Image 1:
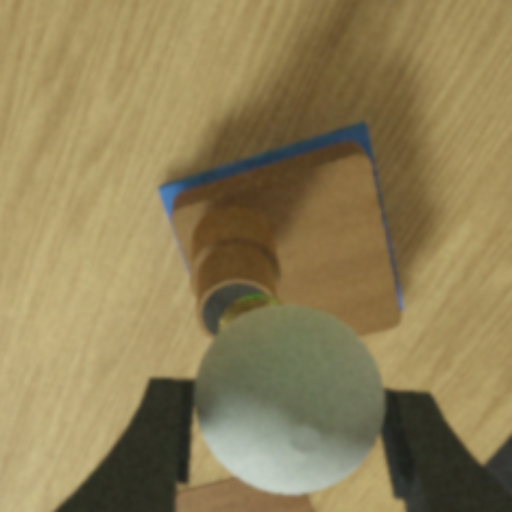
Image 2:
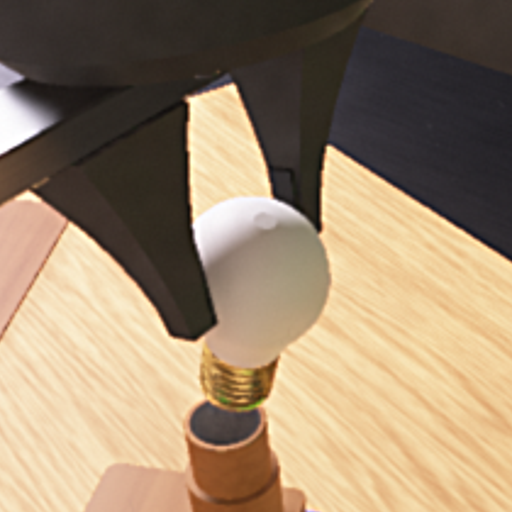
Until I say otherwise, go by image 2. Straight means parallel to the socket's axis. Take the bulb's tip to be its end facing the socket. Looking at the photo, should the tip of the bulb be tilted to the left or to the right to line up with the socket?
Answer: To the right.
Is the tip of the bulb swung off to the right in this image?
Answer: No.
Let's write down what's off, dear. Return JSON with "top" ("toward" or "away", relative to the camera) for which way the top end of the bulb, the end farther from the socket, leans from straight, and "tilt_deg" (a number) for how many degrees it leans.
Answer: {"top": "toward", "tilt_deg": 13}
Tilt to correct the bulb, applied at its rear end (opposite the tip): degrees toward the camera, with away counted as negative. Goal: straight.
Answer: -13°
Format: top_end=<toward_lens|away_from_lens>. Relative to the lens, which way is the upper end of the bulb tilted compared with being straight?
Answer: top_end=toward_lens
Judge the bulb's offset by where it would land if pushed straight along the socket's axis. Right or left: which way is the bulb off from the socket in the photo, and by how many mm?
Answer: Right, 3.7 mm
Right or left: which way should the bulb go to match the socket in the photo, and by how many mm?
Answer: Left, 3.7 mm
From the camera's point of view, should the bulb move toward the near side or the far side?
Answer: Toward the far side.
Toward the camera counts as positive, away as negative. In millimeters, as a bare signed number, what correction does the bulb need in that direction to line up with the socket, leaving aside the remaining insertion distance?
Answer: -7.0
